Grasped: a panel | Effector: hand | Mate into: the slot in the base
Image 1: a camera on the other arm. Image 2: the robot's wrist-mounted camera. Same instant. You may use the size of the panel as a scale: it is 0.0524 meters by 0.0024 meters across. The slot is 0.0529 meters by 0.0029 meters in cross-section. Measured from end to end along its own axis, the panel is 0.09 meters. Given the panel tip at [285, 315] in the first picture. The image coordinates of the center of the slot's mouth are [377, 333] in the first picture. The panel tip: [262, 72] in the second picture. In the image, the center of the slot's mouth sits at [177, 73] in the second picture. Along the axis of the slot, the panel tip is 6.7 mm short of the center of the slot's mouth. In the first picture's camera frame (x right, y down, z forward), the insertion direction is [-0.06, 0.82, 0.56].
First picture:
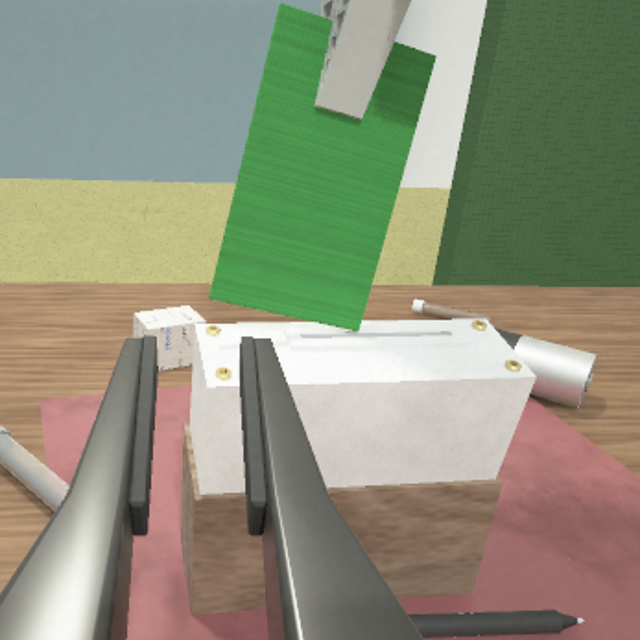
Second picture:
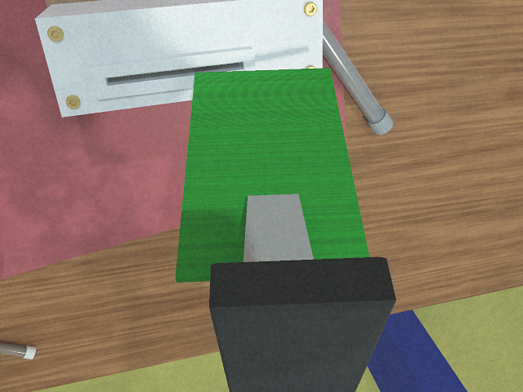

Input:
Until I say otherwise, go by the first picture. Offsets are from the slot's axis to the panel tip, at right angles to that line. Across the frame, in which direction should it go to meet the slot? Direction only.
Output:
right

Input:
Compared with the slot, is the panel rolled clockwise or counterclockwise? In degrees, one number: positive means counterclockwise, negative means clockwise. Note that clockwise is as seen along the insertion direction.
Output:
1.2

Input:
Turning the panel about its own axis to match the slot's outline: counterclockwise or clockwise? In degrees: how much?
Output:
Clockwise, 1.2°

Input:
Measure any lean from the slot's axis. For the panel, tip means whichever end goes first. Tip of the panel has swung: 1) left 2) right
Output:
1

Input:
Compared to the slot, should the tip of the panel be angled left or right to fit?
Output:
Right.

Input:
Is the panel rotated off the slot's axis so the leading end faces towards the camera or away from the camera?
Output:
Towards

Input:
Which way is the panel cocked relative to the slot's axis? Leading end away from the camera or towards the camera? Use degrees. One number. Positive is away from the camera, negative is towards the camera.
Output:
-25.5

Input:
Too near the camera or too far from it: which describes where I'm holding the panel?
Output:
Too near the camera.

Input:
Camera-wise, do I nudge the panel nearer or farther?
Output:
farther
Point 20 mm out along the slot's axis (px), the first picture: [389, 281]
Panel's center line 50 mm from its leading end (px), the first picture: [325, 162]
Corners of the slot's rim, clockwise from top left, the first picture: [300, 333], [449, 330], [453, 334], [302, 337]
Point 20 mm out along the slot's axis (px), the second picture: [183, 87]
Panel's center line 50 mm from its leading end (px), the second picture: [267, 166]
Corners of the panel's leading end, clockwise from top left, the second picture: [195, 72], [330, 67], [329, 72], [195, 77]
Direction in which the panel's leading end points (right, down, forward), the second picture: [-0.03, -0.77, 0.64]
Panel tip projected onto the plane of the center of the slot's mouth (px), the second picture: [258, 68]
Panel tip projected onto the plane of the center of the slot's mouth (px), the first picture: [282, 332]

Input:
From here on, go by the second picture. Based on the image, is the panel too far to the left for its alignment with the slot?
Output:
No

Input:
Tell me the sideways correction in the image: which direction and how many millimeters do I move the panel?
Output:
Left, 32 mm
